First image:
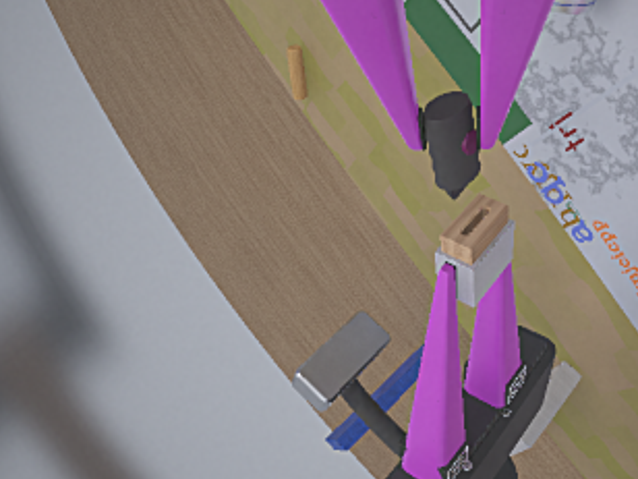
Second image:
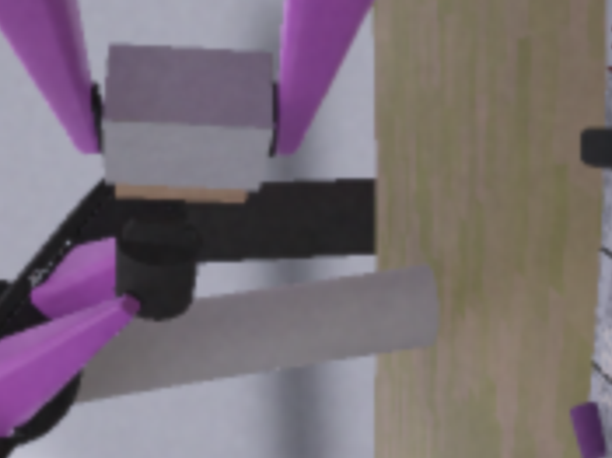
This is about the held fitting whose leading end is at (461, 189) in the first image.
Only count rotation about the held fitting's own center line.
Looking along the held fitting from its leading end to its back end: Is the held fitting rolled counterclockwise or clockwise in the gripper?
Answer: Counterclockwise

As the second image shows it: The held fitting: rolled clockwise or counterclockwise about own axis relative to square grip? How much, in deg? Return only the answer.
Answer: 28° counterclockwise
